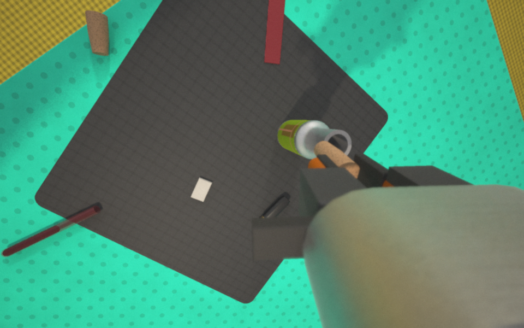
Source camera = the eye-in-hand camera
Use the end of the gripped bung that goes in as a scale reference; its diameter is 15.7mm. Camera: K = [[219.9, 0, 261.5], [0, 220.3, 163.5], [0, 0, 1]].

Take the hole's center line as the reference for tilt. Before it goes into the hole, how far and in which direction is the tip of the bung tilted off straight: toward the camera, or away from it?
6° toward the camera
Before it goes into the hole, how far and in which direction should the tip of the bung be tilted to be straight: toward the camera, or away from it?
6° away from the camera
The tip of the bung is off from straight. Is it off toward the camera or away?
toward
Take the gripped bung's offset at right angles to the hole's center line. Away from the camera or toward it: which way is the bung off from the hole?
toward
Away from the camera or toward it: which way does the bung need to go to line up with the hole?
away
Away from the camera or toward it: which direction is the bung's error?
Toward the camera.
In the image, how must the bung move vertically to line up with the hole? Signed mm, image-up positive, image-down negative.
+5.0 mm
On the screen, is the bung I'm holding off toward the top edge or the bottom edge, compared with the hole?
bottom
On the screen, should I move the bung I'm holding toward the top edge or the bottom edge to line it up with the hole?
top
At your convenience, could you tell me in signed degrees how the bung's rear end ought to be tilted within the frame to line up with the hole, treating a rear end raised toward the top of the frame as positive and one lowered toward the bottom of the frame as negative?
+18°
